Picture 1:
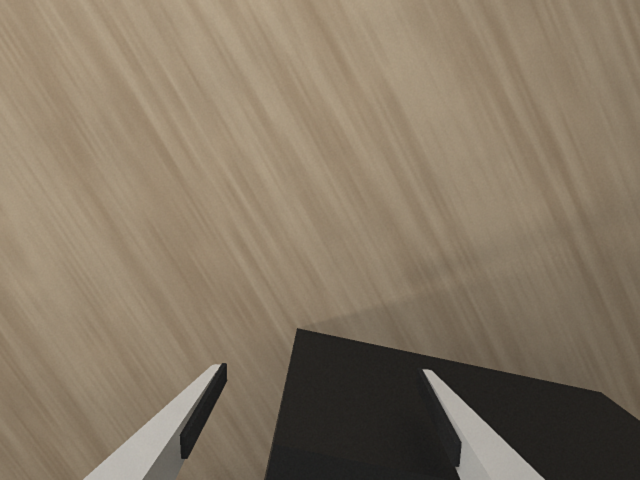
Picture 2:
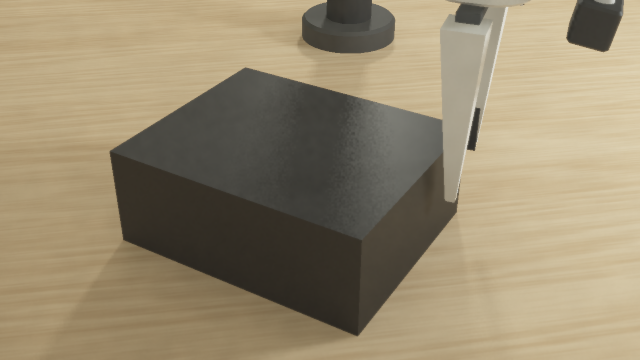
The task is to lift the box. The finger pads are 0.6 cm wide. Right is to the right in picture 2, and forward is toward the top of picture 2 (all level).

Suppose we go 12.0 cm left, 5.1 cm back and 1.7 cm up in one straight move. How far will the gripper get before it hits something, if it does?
About 0.9 cm
